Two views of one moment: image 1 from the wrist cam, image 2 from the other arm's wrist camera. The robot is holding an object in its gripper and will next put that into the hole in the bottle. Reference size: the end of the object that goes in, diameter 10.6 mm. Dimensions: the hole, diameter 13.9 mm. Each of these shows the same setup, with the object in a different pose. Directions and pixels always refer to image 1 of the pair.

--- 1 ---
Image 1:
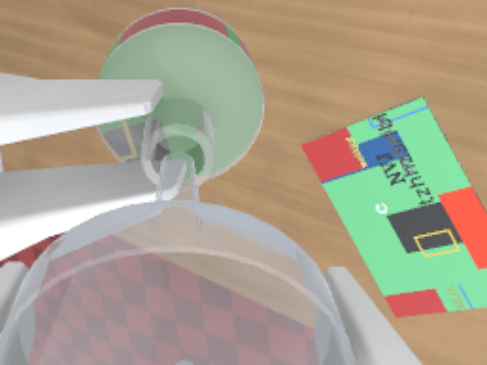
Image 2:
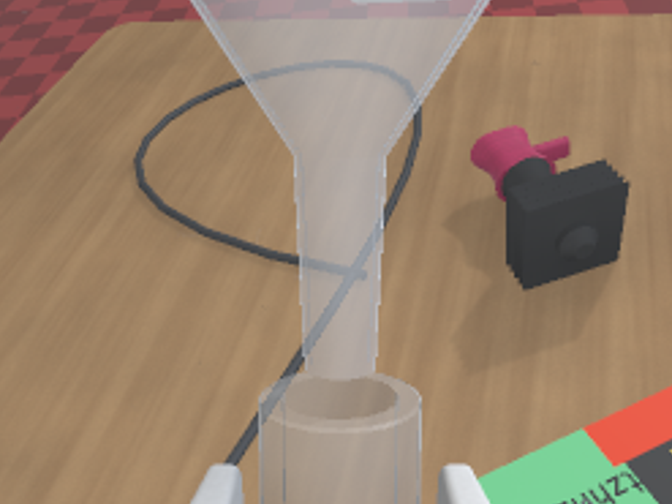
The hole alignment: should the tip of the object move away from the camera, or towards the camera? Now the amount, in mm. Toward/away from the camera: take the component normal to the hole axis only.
0.0 mm
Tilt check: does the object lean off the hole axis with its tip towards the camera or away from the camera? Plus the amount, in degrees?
0°
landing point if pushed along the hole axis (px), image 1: (177, 159)
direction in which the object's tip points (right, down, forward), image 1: [0.00, -0.38, 0.93]

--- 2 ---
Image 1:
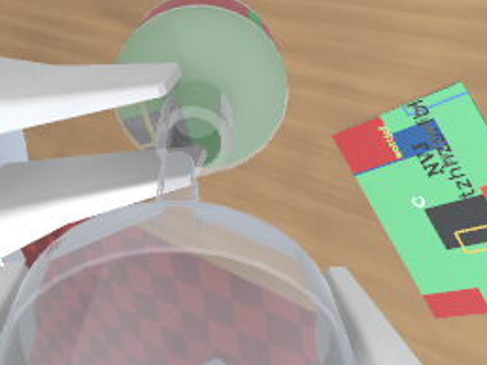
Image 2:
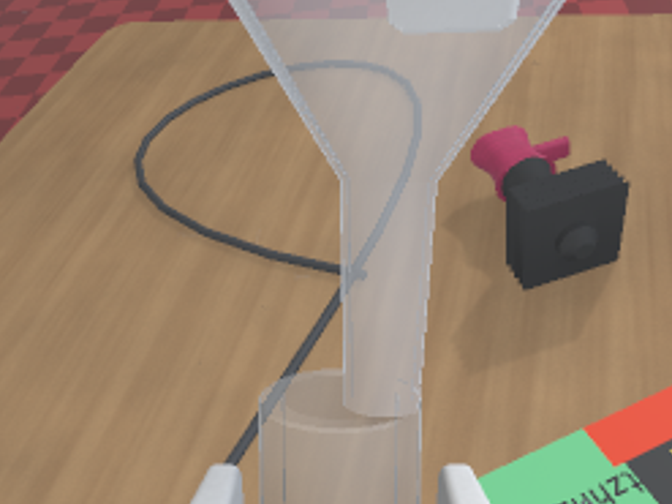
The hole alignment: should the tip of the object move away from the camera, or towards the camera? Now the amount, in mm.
6.5 mm towards
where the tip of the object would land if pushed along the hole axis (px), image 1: (178, 164)
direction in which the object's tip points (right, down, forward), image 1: [0.00, -0.38, 0.93]

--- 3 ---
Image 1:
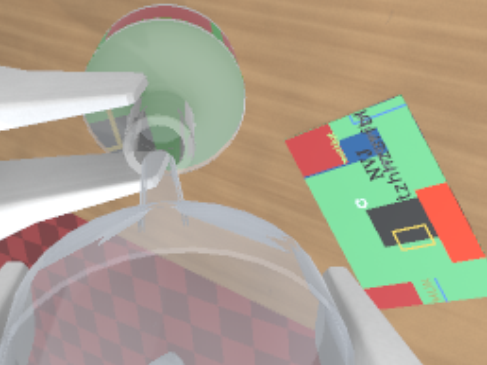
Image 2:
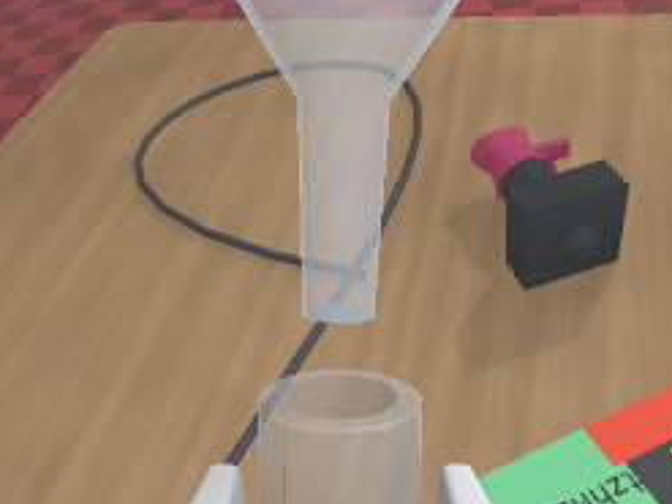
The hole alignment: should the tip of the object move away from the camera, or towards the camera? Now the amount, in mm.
0.4 mm away
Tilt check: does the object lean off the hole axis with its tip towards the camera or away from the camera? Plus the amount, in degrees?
0°
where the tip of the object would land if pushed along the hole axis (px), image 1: (160, 147)
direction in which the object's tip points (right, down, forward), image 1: [-0.08, -0.38, 0.92]

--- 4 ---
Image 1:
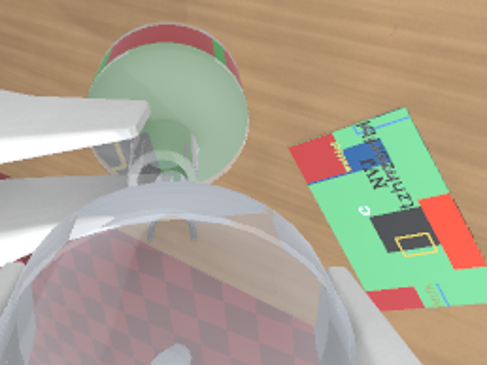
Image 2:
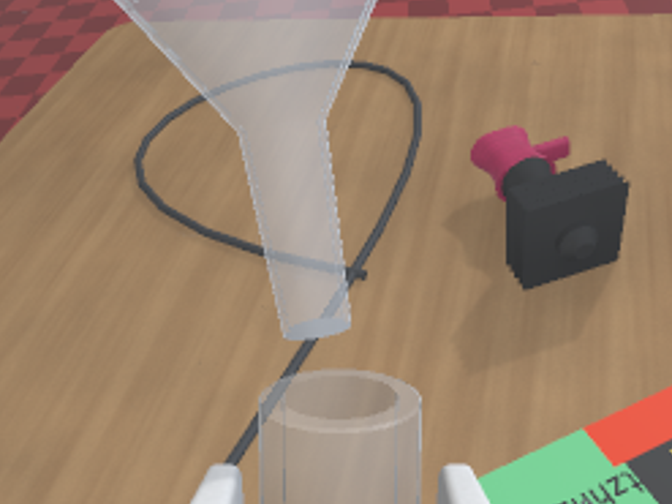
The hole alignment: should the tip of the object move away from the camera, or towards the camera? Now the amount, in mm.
3.7 mm away
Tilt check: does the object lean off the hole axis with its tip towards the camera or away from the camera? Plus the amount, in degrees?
10° away
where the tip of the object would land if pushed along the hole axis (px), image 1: (171, 171)
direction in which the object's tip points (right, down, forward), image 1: [-0.03, -0.26, 0.97]
